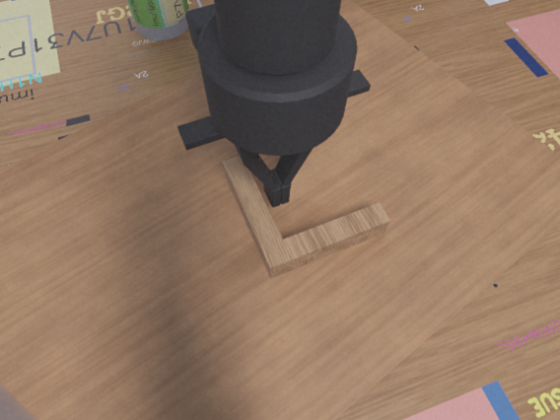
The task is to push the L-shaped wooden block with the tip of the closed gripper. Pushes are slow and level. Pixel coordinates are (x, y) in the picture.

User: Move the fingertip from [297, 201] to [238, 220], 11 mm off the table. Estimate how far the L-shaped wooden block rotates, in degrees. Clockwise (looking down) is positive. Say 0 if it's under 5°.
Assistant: -10
